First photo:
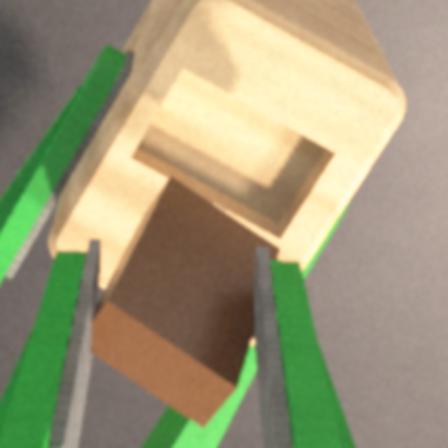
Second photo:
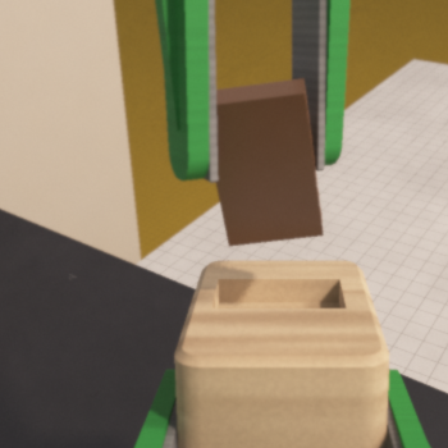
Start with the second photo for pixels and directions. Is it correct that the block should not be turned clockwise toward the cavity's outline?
Yes

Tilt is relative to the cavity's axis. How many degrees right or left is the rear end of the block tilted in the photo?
8.1° left.

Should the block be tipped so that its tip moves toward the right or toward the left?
Its tip should move toward the left.

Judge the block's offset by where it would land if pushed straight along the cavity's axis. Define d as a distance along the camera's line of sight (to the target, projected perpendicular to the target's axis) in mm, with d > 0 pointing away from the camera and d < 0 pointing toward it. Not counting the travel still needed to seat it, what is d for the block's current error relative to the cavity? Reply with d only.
-5.4

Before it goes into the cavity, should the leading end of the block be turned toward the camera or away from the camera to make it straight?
toward

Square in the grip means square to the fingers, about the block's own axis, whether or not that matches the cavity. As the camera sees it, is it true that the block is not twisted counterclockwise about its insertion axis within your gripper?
Yes
